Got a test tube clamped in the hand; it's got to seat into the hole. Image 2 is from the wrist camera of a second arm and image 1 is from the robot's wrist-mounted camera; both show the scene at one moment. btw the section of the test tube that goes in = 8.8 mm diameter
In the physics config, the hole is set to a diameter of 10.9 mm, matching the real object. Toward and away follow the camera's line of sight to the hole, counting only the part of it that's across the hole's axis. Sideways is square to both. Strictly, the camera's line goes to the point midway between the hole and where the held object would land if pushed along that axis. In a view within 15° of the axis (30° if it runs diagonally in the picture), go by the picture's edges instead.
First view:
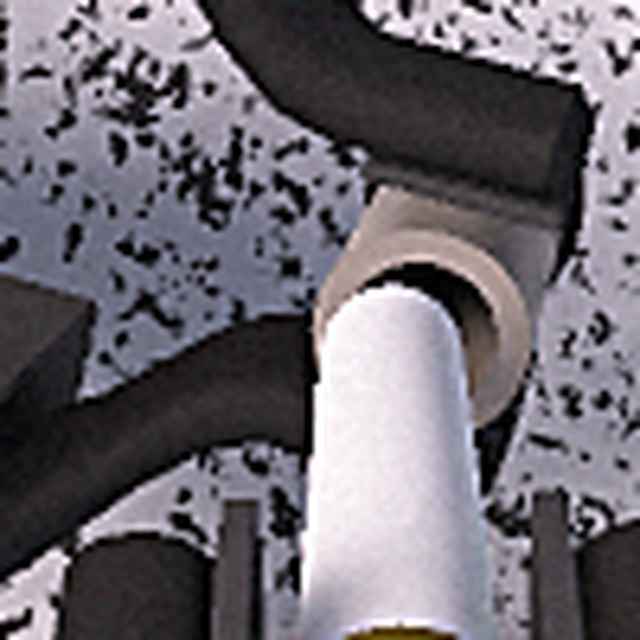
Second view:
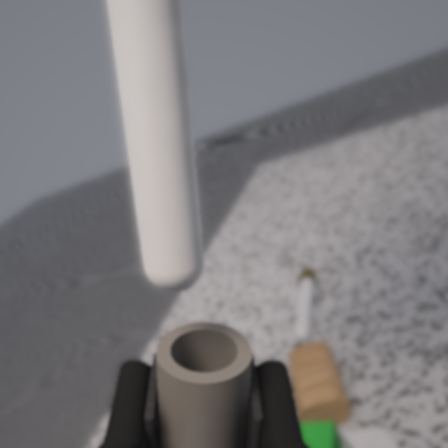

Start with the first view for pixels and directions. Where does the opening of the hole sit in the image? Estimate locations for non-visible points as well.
(421, 337)
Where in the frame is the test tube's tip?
(391, 337)
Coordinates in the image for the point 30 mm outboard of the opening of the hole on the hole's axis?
(350, 512)
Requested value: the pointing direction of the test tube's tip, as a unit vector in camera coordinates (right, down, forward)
[-0.03, -0.16, 0.99]
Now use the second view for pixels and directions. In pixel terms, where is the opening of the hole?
(204, 349)
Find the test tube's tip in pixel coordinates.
(177, 289)
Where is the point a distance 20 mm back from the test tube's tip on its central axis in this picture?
(161, 150)
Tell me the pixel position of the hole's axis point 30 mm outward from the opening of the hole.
(205, 167)
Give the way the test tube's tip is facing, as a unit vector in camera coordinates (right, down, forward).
[0.09, 0.94, 0.34]
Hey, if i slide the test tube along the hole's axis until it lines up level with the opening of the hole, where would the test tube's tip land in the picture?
(178, 354)
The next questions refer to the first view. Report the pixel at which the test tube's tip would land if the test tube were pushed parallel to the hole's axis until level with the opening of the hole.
(417, 279)
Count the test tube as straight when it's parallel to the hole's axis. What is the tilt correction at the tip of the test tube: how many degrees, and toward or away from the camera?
6° toward the camera
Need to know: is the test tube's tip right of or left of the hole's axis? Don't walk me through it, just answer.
Left
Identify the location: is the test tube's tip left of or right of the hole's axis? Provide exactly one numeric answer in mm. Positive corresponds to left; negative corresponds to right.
+2
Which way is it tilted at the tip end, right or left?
left
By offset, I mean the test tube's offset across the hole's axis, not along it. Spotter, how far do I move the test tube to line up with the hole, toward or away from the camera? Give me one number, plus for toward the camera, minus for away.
-4 mm
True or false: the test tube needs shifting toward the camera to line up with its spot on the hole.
False
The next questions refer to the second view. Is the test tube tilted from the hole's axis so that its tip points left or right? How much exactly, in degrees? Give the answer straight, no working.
5 degrees right
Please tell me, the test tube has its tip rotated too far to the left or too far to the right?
Too far to the right.
